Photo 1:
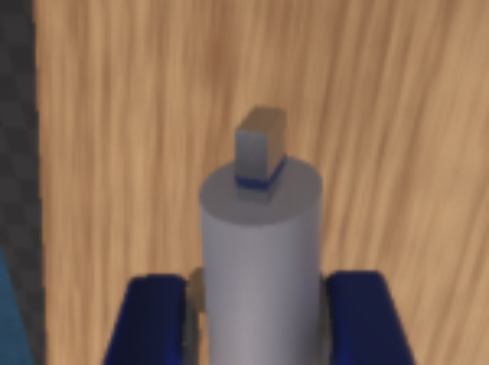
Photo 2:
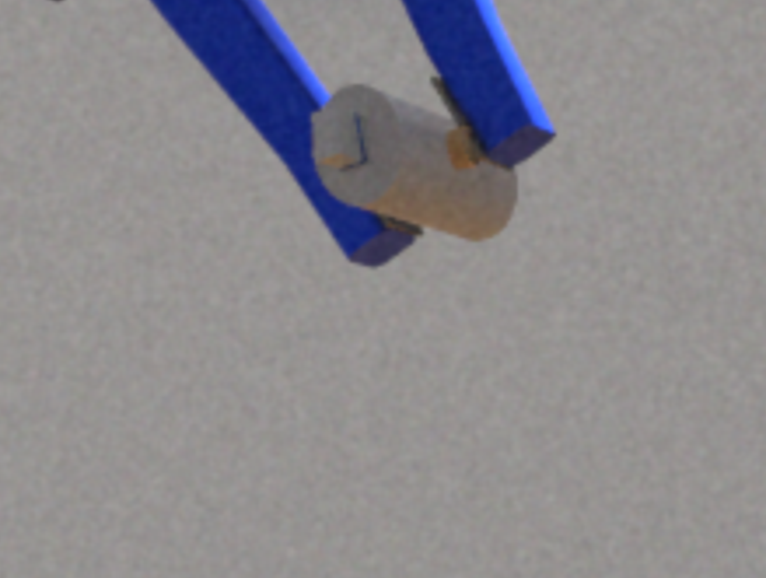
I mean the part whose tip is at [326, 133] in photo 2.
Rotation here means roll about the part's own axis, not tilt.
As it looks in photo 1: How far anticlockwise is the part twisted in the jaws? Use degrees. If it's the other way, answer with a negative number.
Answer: -19

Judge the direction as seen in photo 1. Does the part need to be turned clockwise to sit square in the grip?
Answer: no

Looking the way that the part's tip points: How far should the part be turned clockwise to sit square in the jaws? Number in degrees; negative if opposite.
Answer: +19

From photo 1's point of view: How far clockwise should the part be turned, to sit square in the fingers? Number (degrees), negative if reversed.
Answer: -19
